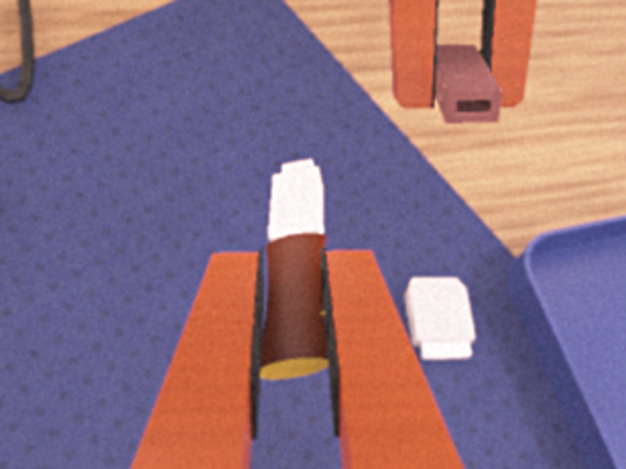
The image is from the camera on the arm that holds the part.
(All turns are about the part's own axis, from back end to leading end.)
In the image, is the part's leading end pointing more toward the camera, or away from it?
Away
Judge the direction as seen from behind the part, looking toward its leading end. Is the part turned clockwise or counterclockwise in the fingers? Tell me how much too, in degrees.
Counterclockwise, 12 degrees
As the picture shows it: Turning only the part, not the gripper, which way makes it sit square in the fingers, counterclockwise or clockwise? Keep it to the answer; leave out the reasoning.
Clockwise
